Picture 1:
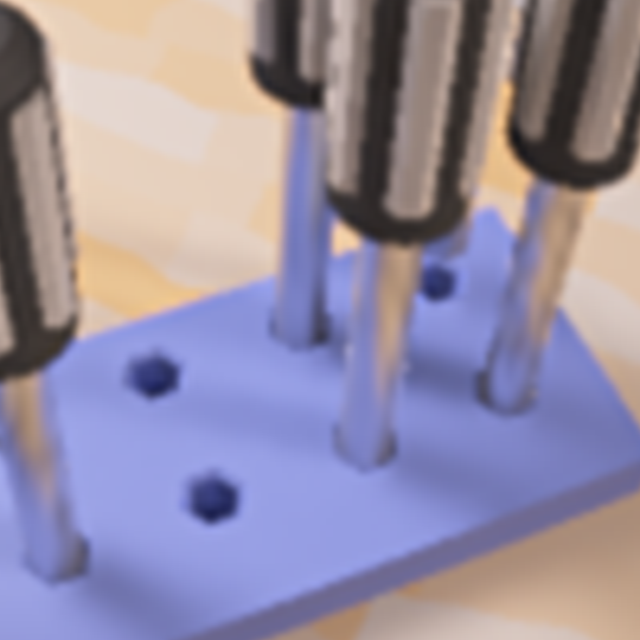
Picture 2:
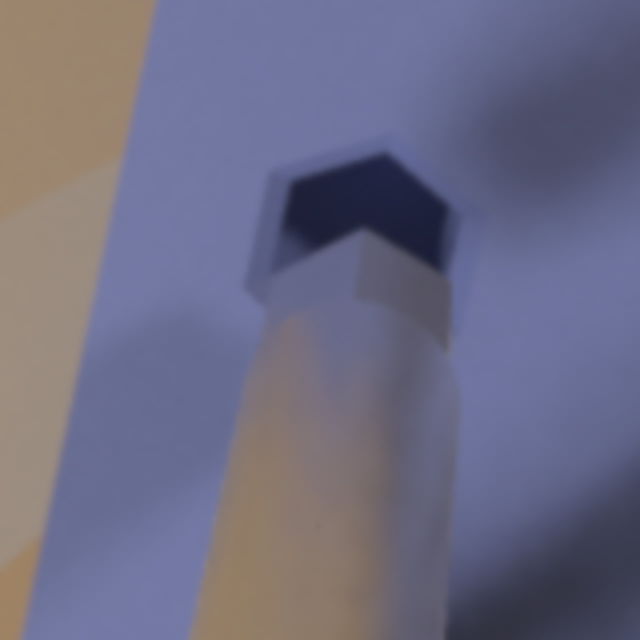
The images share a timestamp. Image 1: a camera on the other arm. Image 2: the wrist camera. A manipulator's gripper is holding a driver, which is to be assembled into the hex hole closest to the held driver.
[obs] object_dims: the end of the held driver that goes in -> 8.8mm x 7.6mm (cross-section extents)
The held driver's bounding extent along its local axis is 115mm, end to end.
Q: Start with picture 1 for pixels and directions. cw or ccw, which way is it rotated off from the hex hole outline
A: ccw
